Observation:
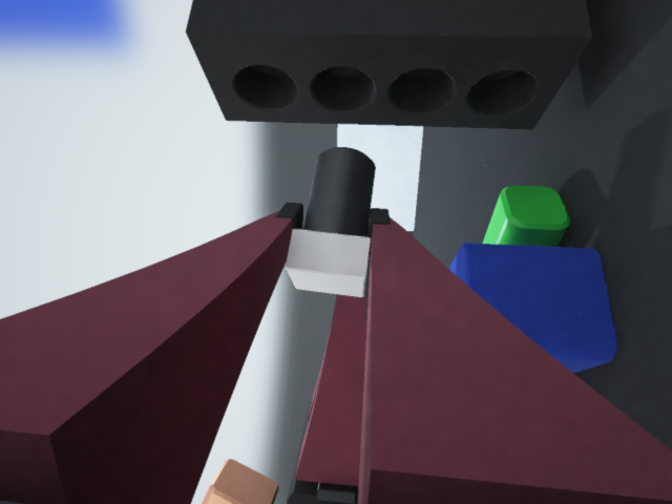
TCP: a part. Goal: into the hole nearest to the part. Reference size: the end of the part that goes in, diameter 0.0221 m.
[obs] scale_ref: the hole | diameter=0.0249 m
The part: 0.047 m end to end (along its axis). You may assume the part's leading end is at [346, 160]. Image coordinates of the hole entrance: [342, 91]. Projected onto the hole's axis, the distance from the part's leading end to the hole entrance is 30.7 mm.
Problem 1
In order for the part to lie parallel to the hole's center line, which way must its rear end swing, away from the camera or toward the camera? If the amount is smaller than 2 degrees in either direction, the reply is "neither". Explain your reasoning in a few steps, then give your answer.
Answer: Tip at [346, 160]
30 mm back along its center line: [334, 235]
If it were straight, that would be at [341, 236]
The difference has a component of 0.3 px away from the camera
At about 1.07 px/mm, that's 0.3 / 1.07 = 0.3 mm
Its rear end leans asin(0.3 / 30) = 1° that way, so its tip points toward the camera
So: neither

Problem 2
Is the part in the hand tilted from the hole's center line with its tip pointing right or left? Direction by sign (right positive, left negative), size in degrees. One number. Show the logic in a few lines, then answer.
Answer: Tip at [346, 160]
30 mm back along its center line: [334, 235]
If it were straight, that would be at [341, 236]
The difference has a component of 6.7 px left
At about 2.89 px/mm, that's 6.7 / 2.89 = 2.3 mm
Its rear end leans asin(2.3 / 30) = 4° that way, so its tip points right
So: +4
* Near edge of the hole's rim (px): [344, 68]
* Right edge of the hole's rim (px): [374, 93]
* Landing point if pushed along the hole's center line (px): [350, 92]
